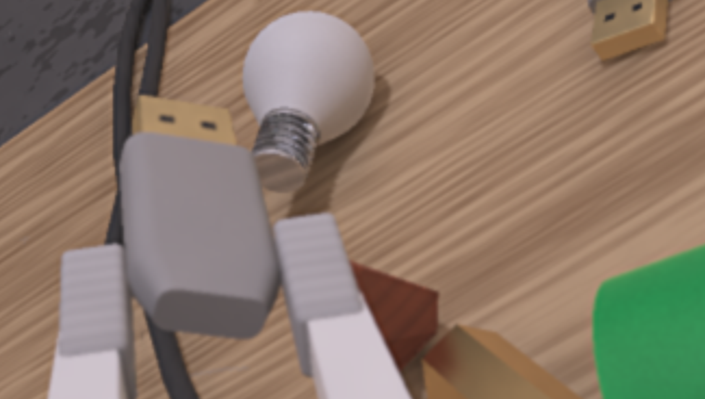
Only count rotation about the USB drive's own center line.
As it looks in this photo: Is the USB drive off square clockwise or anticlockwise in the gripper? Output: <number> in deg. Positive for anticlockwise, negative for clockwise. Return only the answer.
-19
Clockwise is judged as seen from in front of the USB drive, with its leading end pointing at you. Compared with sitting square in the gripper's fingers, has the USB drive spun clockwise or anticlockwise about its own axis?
anticlockwise
